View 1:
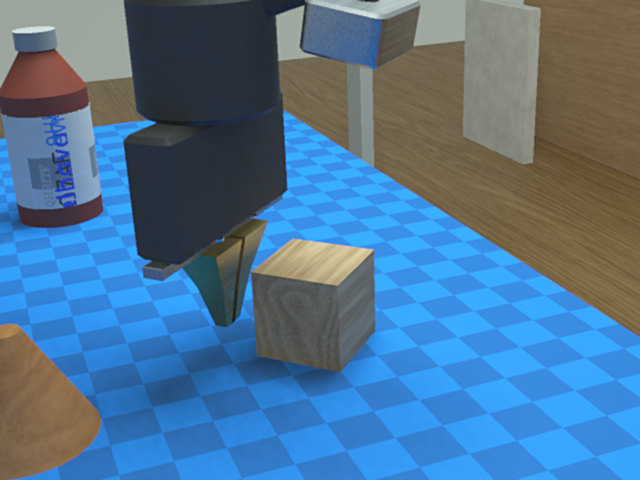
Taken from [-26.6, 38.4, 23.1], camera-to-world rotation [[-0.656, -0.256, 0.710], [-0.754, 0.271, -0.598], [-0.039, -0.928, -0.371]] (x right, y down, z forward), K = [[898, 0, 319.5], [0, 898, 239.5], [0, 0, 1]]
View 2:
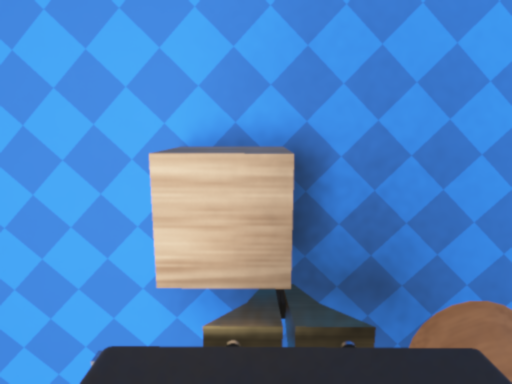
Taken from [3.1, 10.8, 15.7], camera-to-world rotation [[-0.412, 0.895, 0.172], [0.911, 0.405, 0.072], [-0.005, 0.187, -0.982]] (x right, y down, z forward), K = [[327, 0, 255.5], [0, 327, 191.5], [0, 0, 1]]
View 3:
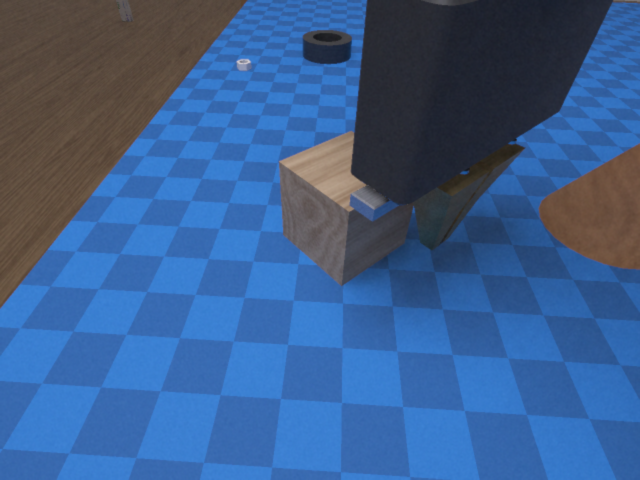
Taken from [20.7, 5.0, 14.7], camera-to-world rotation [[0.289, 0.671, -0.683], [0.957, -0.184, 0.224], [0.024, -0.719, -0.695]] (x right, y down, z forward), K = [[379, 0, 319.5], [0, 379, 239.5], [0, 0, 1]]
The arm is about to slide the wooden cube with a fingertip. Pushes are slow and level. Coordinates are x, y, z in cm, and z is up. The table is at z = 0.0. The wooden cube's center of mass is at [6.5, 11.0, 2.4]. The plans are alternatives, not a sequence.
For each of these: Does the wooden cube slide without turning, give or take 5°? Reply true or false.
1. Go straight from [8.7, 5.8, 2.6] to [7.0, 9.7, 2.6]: true
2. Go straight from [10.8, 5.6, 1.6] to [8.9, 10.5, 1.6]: false
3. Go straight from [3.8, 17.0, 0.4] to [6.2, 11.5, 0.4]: true
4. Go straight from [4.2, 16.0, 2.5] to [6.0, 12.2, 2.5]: true
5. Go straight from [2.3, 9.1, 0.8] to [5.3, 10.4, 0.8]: true
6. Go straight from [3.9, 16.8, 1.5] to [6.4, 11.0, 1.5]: true
